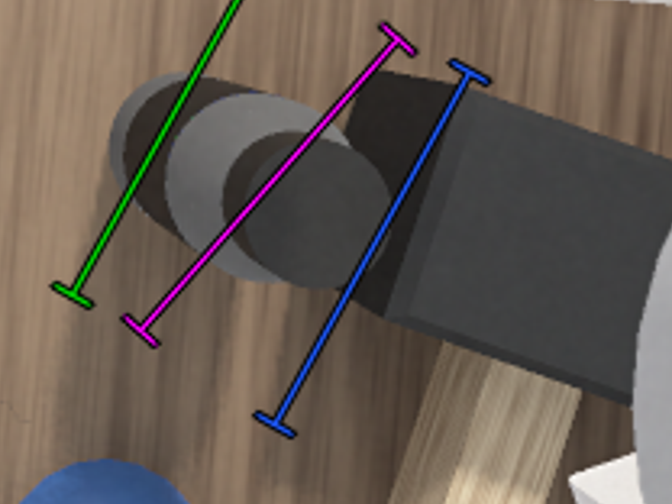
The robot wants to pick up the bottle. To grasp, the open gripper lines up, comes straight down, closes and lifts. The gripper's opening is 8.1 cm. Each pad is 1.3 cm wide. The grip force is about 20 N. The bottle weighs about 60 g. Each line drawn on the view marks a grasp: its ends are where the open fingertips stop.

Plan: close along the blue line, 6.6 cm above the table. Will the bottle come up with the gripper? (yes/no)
no
